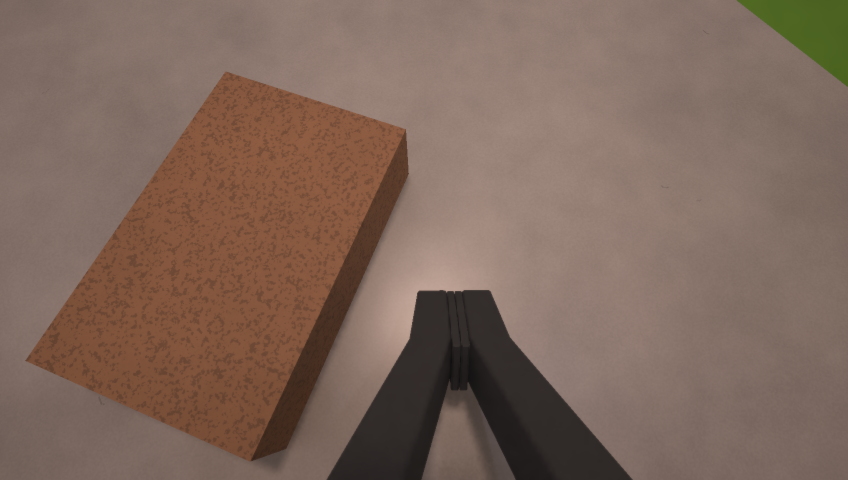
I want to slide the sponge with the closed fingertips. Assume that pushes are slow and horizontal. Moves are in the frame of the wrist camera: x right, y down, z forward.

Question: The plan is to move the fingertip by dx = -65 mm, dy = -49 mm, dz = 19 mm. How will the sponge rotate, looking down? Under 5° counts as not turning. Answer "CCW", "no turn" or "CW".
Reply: CCW
